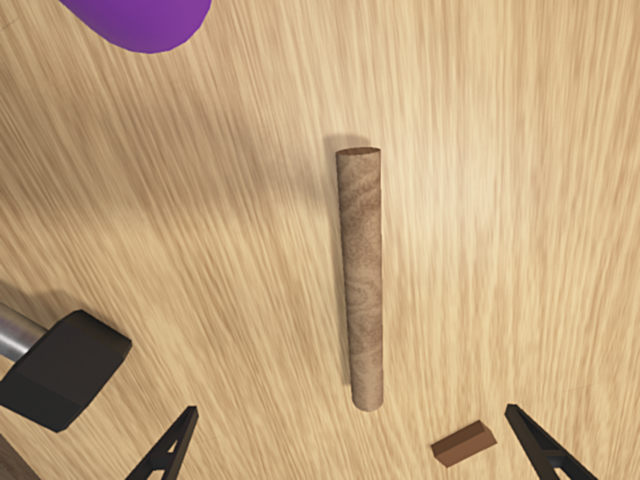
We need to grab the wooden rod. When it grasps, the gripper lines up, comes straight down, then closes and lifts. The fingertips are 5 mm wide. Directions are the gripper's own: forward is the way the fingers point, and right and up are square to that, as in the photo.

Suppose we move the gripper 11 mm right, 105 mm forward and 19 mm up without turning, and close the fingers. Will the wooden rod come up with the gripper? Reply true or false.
true

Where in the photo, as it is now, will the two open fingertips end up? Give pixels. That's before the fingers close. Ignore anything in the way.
[269, 236] and [442, 235]
